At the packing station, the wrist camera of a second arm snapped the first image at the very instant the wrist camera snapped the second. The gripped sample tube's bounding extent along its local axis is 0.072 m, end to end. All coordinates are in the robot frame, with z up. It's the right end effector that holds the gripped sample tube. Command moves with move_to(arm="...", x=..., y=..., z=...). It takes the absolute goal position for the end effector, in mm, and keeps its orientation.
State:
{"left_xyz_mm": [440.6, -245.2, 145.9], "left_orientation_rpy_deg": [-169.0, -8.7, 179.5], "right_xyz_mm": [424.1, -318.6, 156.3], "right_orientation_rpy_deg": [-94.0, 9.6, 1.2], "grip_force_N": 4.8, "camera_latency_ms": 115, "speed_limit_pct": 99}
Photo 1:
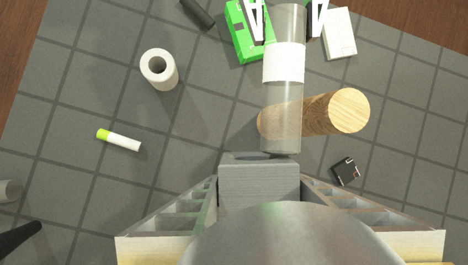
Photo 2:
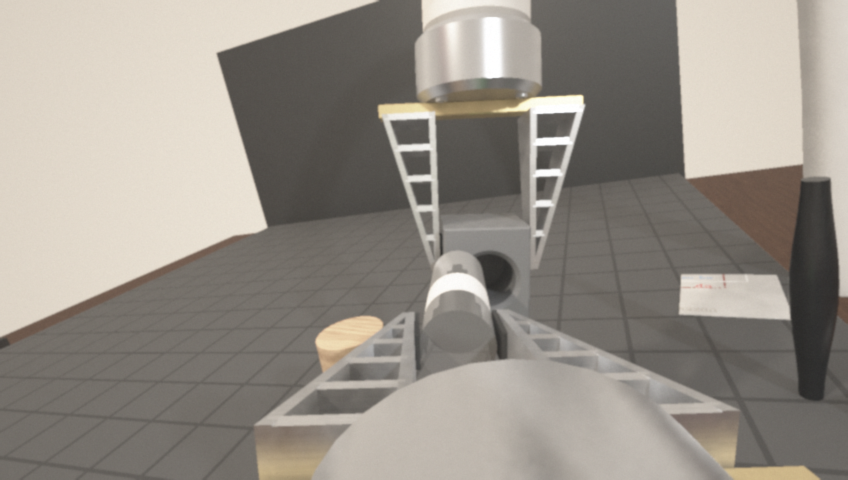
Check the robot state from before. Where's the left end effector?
[440.6, -245.2, 145.9]
